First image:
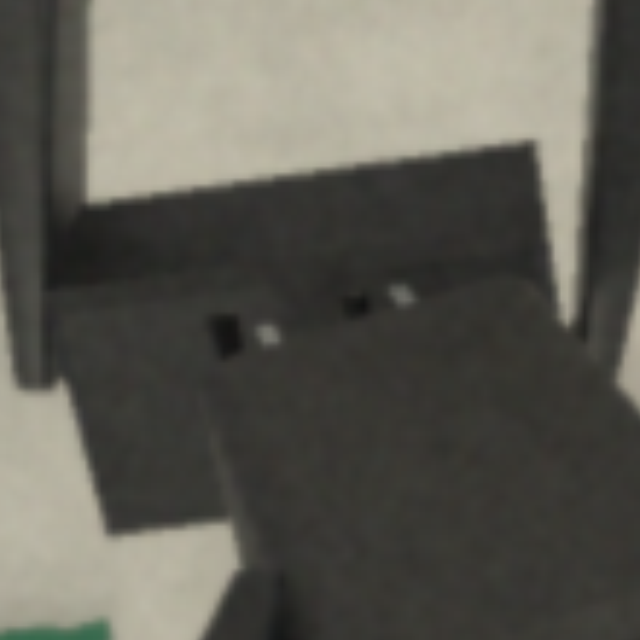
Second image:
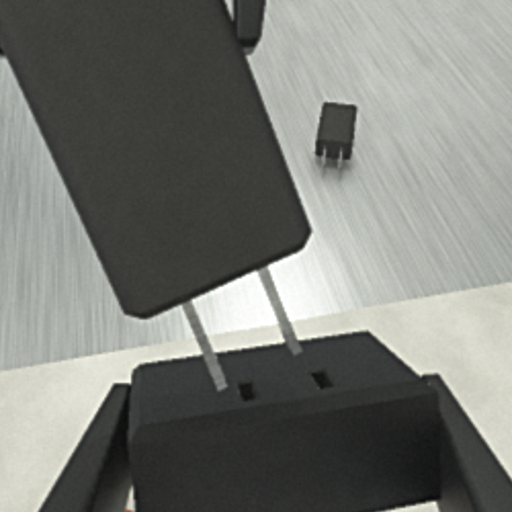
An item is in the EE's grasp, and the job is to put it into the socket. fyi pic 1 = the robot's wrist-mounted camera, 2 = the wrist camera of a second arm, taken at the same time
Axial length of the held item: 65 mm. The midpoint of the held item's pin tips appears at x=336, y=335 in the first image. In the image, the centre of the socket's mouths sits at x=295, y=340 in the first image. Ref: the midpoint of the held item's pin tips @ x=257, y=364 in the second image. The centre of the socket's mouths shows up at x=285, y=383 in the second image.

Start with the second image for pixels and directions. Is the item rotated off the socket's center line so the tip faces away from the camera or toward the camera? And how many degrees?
7° away
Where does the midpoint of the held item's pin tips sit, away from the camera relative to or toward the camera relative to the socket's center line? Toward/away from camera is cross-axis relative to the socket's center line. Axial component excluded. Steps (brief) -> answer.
The second image: tip at x=257, y=364, socket at x=285, y=383
The first image: tip at x=336, y=335, socket at x=295, y=340
Let g be the gap along the axis, d the offset away from the second image's camera, and s the offset to the right in the second image
s ≈ -4.2 mm
In the second image it looks 3.3 mm out along the axis: 0.92 g + 0.4 d + 0.01 s = 3.3
In the first image it looks -0.8 mm out along the axis: 0.53 g + 0.84 d + 0.1 s = -0.8
Solving: g = 5.3 mm, d = -3.8 mm
Answer: toward
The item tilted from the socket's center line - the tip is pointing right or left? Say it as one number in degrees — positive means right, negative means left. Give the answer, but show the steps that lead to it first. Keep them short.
Tip at x=257, y=364
50 mm back along its center line: x=133, y=67
If it were straight, that would be at x=230, y=47
The difference has a component of 94.4 px left
At about 6.76 px/mm, that's 94.4 / 6.76 = 14.0 mm
Its rear end leans asin(14.0 / 50) = 16° that way, so its tip points right
Answer: 16
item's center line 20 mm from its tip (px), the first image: x=394, y=435
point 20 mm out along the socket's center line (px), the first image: x=280, y=464
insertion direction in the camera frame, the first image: [-0.04, -0.38, 0.93]
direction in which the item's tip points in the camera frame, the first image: [-0.33, -0.26, 0.91]
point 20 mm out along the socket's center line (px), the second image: x=275, y=265
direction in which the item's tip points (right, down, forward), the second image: [0.36, 0.91, 0.20]
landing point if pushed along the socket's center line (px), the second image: x=260, y=395
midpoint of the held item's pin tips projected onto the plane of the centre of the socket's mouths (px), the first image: x=338, y=306
